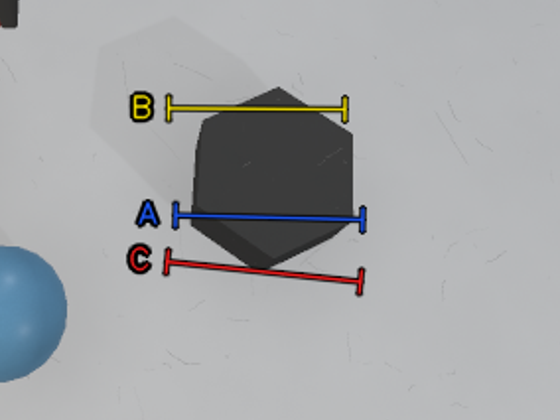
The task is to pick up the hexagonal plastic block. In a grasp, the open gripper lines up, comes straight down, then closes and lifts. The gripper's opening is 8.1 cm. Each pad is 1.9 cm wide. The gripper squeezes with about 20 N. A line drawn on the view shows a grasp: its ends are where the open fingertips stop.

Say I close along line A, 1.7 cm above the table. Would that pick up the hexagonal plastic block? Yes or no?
Yes
